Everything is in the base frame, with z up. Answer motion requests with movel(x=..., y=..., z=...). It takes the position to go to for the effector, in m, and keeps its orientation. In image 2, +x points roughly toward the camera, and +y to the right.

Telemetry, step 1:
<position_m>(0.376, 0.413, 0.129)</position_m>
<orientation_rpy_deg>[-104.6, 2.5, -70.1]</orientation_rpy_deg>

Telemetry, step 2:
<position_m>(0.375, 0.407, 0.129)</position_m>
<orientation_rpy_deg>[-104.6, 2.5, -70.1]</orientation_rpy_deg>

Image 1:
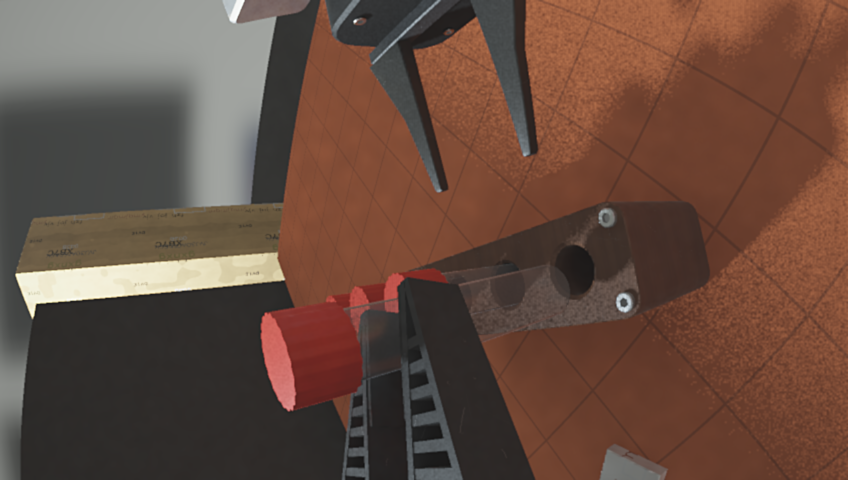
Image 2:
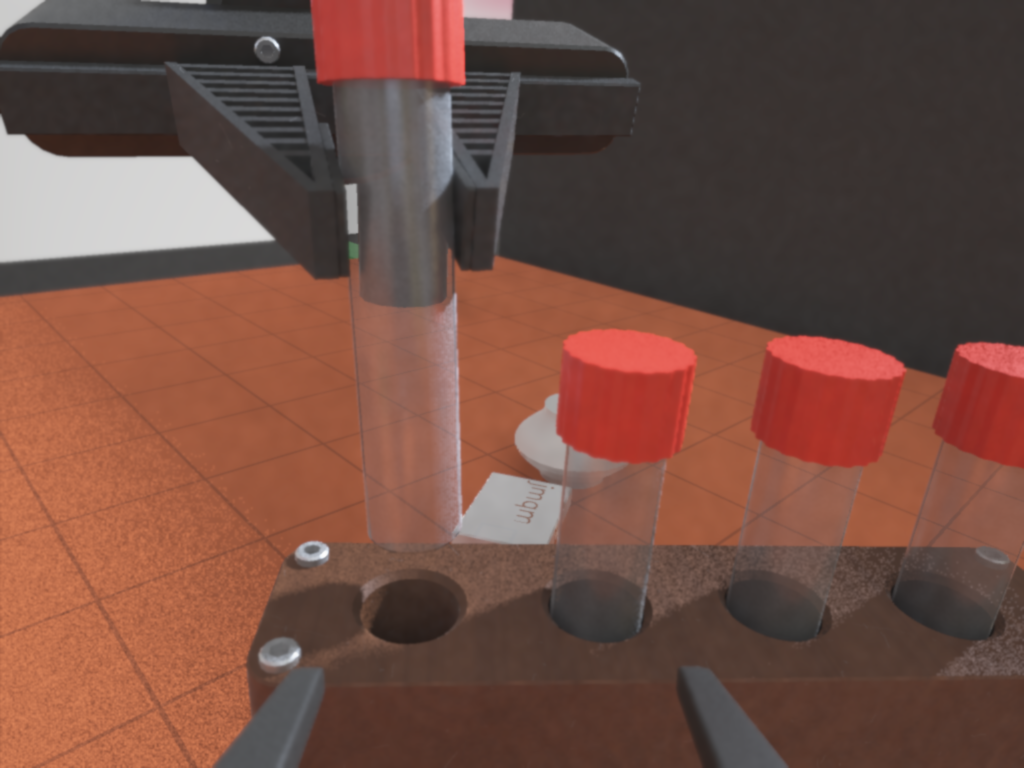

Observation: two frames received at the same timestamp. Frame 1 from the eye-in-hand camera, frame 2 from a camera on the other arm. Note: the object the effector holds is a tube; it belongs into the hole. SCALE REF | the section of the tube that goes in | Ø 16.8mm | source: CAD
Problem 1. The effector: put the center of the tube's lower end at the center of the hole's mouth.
movel(x=0.380, y=0.407, z=0.117)
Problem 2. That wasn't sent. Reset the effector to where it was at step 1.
movel(x=0.376, y=0.413, z=0.129)
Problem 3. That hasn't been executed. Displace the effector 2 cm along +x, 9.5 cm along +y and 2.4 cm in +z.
movel(x=0.395, y=0.502, z=0.153)
